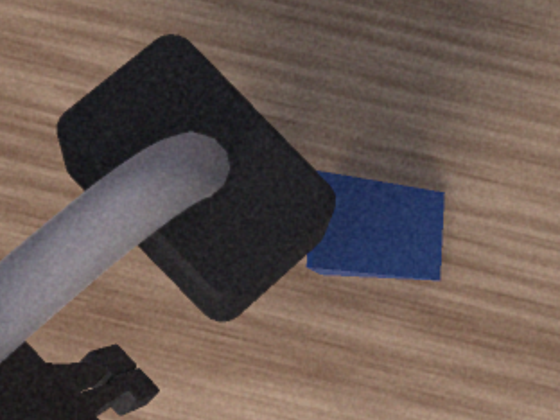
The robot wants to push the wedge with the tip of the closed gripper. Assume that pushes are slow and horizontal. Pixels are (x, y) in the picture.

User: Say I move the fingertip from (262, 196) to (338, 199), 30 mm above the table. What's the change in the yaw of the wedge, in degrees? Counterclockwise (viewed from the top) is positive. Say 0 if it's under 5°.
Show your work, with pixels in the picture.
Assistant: In the picture, it goes mostly right.
The center of mass is at (362, 229). Projected to the push's height, it's at (359, 225).
The push's line passes above the center of mass.
Pushing right, above the center of mass, turns it clockwise.
Answer: -15
